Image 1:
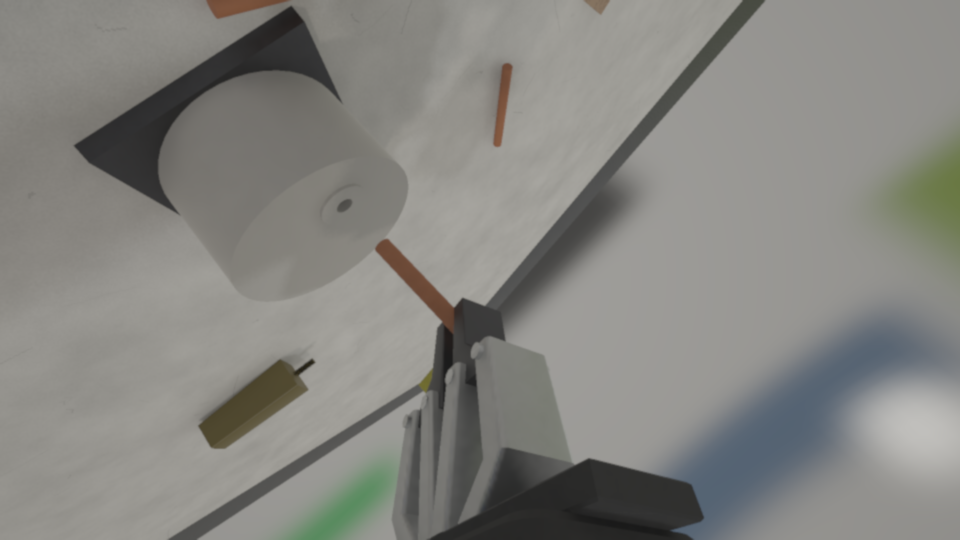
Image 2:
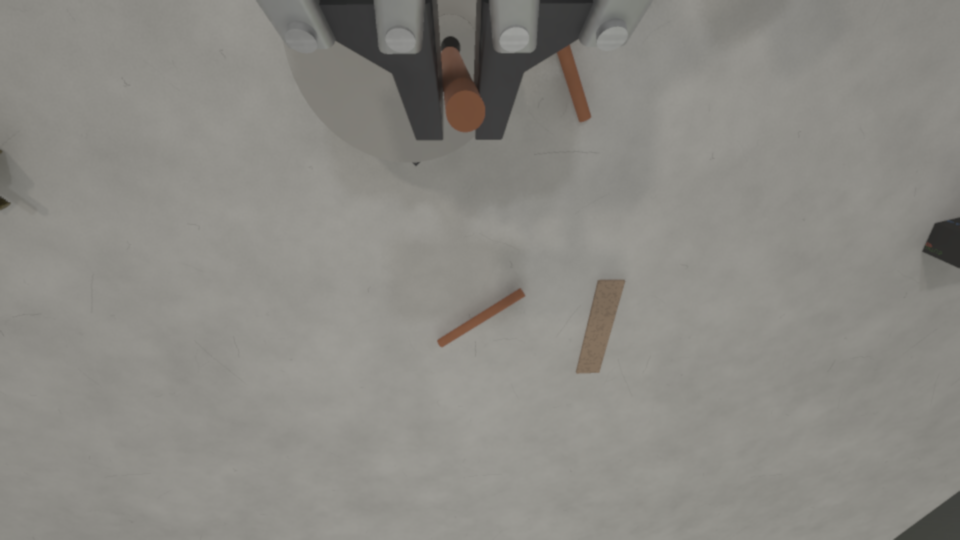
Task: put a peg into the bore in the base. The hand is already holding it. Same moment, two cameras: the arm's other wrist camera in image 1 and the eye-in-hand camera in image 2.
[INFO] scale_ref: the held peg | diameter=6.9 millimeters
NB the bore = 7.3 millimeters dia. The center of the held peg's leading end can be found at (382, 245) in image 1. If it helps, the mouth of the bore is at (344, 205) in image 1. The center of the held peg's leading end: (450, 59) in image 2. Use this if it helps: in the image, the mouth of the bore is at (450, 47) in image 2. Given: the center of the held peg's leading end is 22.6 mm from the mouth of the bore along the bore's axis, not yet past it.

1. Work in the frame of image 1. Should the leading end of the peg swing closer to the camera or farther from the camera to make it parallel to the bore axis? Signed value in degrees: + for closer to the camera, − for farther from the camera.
1.9
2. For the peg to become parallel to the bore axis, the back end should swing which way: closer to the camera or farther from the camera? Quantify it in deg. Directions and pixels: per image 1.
Farther, 1.9°
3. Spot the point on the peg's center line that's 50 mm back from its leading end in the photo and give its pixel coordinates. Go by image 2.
(458, 88)
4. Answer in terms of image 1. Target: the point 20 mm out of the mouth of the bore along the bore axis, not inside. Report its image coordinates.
(375, 241)
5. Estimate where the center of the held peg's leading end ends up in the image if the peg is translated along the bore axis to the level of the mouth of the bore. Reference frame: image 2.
(451, 51)
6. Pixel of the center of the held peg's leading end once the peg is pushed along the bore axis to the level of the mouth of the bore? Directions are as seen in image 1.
(347, 205)
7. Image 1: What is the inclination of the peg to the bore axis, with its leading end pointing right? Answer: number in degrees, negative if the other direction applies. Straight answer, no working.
-2.1
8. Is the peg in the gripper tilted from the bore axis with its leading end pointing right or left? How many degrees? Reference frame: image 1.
Left, 2.1°
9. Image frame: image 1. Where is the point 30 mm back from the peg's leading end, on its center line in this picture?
(433, 299)
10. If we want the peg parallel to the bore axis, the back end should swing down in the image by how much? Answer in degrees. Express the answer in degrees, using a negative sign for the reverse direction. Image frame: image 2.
-0.1
